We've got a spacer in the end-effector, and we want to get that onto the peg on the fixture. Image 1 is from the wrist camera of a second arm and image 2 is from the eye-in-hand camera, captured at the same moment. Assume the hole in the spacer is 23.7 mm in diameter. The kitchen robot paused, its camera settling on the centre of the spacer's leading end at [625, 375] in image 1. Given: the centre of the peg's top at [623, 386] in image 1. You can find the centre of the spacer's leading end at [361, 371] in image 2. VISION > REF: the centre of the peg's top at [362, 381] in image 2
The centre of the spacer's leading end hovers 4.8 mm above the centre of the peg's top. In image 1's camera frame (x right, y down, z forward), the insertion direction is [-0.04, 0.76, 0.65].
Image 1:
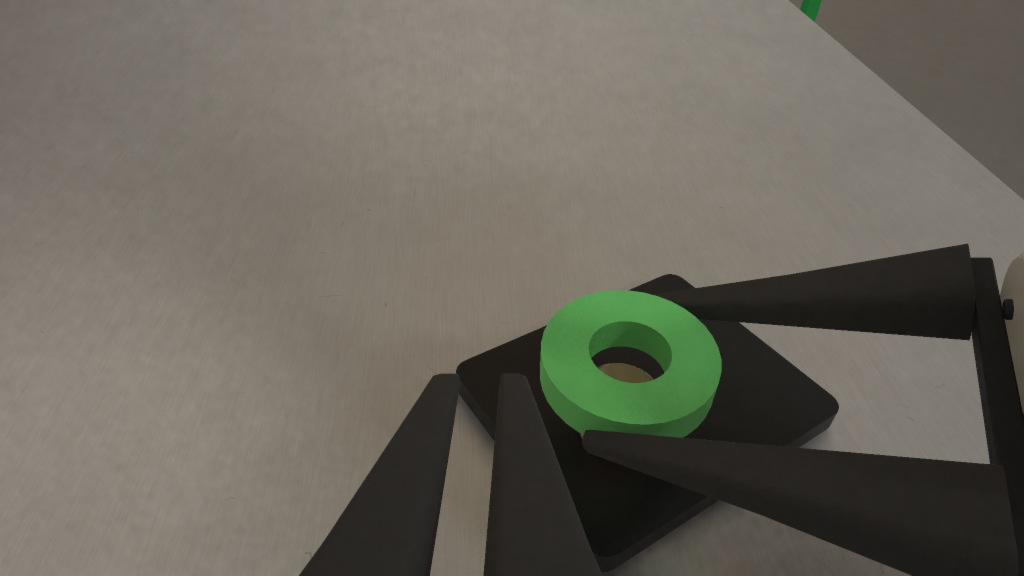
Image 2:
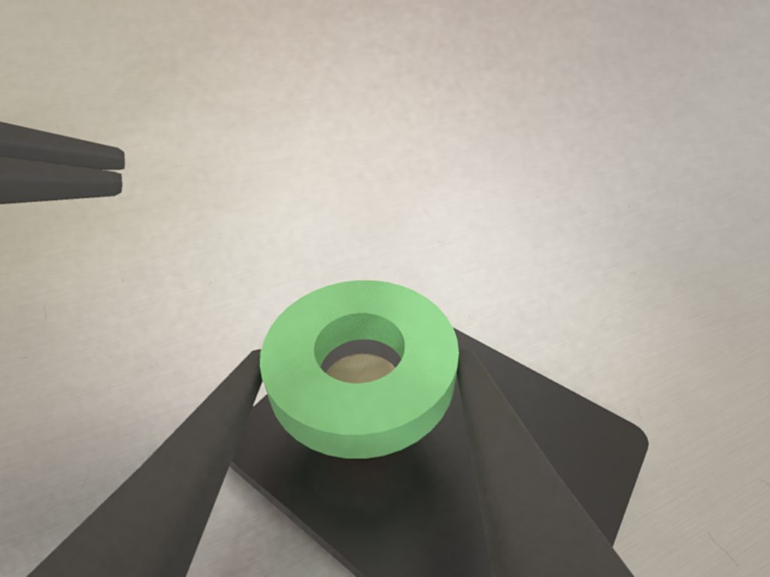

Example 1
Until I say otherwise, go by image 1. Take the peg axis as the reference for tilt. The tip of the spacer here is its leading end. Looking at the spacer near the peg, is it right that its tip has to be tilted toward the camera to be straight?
Yes
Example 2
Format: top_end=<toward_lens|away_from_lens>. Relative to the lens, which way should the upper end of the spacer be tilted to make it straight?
top_end=away_from_lens
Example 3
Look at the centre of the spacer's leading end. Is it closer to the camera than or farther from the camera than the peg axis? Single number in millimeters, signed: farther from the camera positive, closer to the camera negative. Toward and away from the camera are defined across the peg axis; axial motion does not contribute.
0
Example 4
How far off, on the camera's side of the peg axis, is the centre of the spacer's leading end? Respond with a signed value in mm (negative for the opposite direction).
0
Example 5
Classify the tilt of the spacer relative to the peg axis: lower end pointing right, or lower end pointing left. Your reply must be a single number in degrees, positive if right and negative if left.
1
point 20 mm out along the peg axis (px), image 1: [633, 339]
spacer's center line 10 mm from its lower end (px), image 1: [629, 353]
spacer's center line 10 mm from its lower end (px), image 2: [359, 348]
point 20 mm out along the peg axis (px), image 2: [361, 336]
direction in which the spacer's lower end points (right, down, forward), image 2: [0.02, 0.73, 0.68]
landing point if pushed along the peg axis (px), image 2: [362, 381]
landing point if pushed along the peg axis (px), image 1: [623, 386]
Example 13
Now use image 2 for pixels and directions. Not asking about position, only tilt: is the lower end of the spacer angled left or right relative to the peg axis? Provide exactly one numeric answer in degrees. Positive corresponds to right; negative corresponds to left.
3
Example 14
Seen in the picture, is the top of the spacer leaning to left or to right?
left
